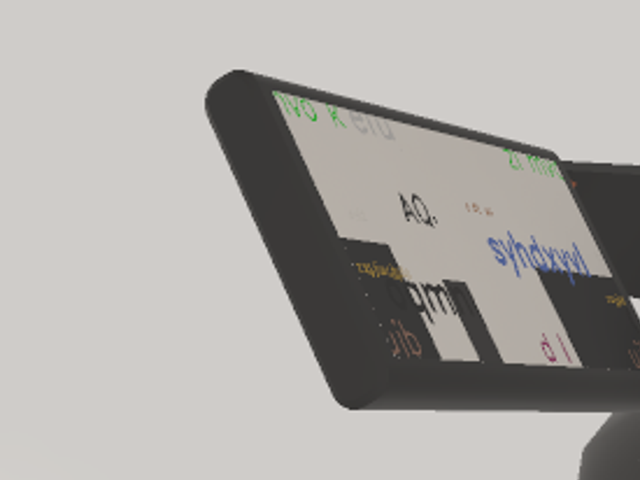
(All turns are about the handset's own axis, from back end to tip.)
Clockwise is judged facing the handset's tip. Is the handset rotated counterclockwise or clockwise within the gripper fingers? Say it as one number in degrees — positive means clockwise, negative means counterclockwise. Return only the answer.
31.3
